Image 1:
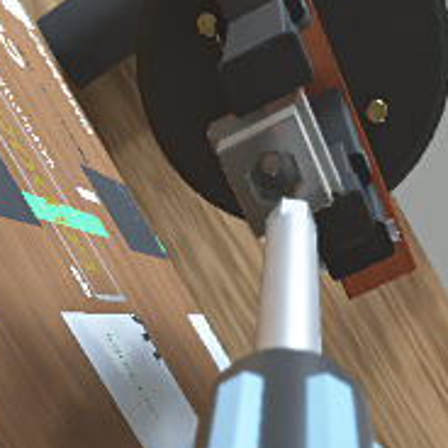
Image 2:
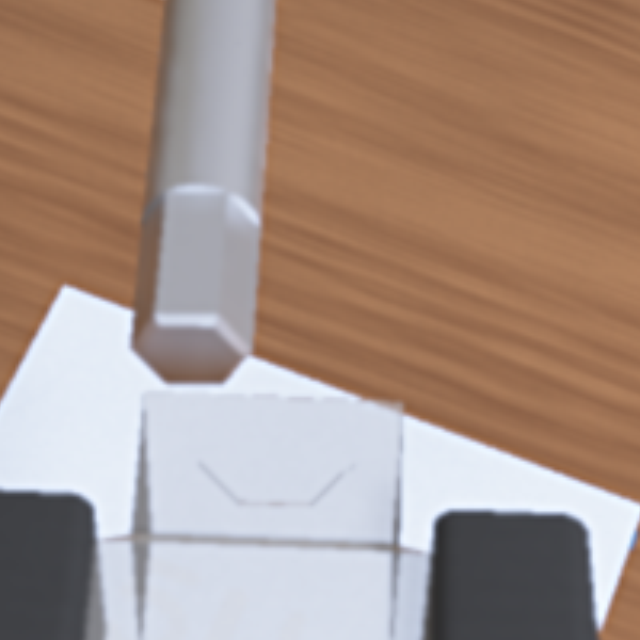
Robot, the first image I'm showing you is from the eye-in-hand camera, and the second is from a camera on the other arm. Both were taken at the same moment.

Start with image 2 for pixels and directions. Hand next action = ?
Turn the gripped part 3.1° counterclockwise, as seen from its rear end. Move the gripped part 5.1 mm right. Then slide it straight in.
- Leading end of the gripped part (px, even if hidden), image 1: x=291, y=221
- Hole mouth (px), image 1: x=275, y=178
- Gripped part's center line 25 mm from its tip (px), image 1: x=289, y=268
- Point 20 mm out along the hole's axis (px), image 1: x=273, y=209
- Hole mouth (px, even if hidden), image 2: x=273, y=462
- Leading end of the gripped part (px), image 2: x=190, y=355
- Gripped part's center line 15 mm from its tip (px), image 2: x=206, y=167
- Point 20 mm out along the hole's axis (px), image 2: x=288, y=198
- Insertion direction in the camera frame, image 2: [0.02, 0.83, -0.56]
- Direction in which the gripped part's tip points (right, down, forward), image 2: [0.02, 0.82, -0.57]
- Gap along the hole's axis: 7.1 mm
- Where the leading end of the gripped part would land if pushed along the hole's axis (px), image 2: x=181, y=454
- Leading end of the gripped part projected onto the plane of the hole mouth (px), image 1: x=291, y=210
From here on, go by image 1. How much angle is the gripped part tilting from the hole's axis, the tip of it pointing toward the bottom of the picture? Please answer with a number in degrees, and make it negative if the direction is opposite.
-0.3
